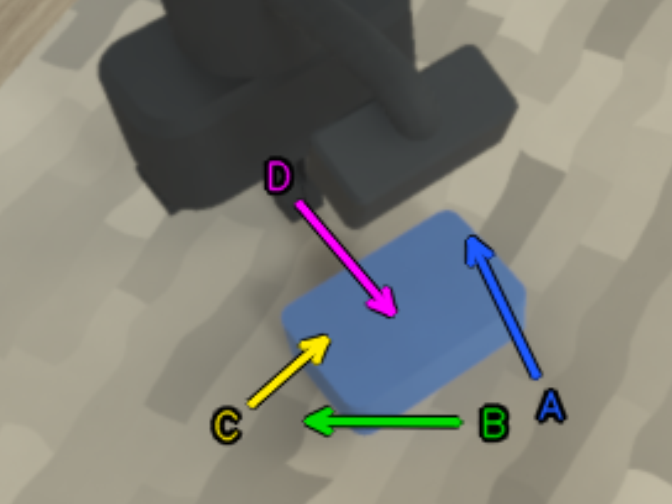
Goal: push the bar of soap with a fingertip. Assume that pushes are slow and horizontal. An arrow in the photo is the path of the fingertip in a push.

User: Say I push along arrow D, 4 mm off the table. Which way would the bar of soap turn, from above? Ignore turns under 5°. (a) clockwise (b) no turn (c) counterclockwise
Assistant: b
